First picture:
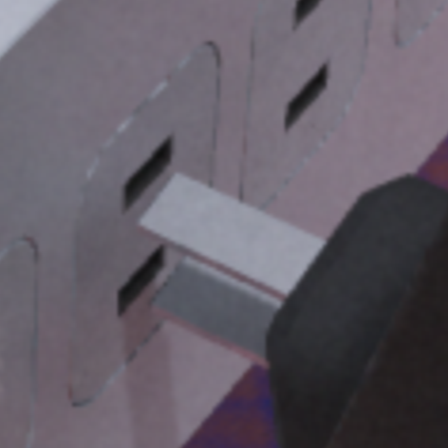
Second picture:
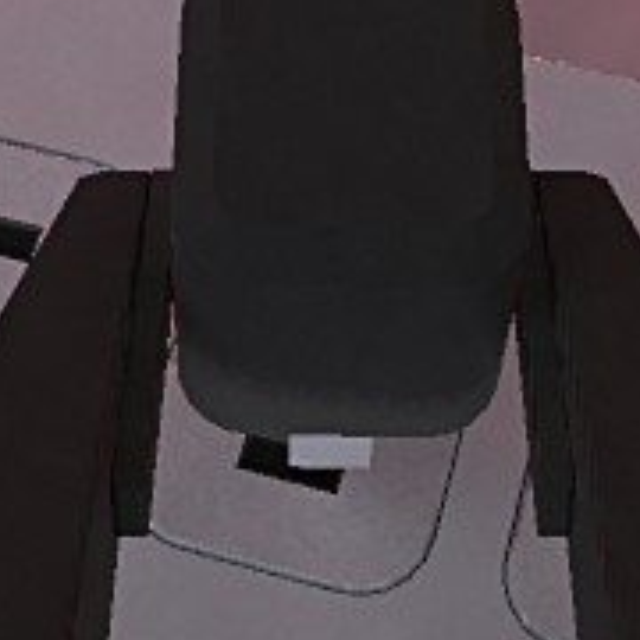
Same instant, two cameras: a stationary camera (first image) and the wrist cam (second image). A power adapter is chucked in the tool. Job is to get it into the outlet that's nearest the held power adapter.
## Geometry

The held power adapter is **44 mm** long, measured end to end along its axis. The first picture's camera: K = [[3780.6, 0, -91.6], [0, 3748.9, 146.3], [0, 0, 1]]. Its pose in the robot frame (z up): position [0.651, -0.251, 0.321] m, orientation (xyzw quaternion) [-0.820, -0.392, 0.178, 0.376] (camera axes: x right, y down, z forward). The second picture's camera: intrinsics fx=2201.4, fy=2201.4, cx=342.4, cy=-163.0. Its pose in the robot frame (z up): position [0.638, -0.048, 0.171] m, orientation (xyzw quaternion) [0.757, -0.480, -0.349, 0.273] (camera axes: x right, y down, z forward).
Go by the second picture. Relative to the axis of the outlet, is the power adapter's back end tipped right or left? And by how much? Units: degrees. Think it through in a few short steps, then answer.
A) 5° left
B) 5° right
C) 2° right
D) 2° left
Leading end at (329, 385)
30 mm back along its center line: (344, 197)
If it were straight, that would be at (327, 199)
The difference has a component of 16.9 px right
At about 14.19 px/mm, that's 16.9 / 14.19 = 1.2 mm
Its back end leans asin(1.2 / 30) = 2° that way, so its leading end points left
Final answer: C
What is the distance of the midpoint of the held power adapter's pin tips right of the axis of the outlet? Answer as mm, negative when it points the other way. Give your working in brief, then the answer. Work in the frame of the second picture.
Leading end at (329, 385), outlet at (314, 389)
Gap along the axis ≈ 2.5 mm
Pushed straight in, it lands at (329, 398)
Its miss has a component of 15.0 px right
Scale that way ≈ 12.2 px/mm
Offset = 15.0 / 12.2 = 1.2 mm
Final answer: 1.2
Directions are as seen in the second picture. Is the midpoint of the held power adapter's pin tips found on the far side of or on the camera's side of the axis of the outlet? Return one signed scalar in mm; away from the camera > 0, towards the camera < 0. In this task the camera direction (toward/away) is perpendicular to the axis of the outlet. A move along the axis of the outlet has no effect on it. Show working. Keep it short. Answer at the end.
The second picture: leading end at (329, 385), outlet at (314, 389)
The first picture: leading end at (160, 241), outlet at (144, 226)
Let g be the gap along the axis, d the offset away from the second picture's camera, and s the offset to the right in the second picture
s ≈ 1.2 mm
In the second picture it looks 0.3 mm out along the axis: 0.42 g + 0.91 d - 0.01 s = 0.3
In the first picture it looks 1.8 mm out along the axis: 0.94 g + 0.31 d - 0.16 s = 1.8
Solving: g = 2.4 mm, d = -0.7 mm
Final answer: -0.7
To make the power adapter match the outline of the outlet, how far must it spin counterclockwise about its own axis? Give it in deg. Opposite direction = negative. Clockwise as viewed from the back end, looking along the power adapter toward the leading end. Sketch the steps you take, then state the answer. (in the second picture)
Across its leading end, its midline runs from (290, 384) to (368, 386)
Matched to the outlet, that would run from (292, 375) to (366, 395)
So it's rolled about 15° counterclockwise
Final answer: -15
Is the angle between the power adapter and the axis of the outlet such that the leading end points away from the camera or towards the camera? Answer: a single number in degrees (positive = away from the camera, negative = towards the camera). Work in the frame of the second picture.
0
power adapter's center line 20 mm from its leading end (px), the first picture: (356, 334)
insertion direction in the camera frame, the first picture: [-0.84, -0.36, 0.41]
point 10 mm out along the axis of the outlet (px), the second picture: (313, 333)
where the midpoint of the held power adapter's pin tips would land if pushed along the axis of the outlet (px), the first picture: (136, 231)
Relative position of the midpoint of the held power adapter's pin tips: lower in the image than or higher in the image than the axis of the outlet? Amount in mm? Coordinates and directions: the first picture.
lower, 0.7 mm
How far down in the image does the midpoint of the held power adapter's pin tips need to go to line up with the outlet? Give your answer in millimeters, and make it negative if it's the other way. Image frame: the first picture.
-0.7
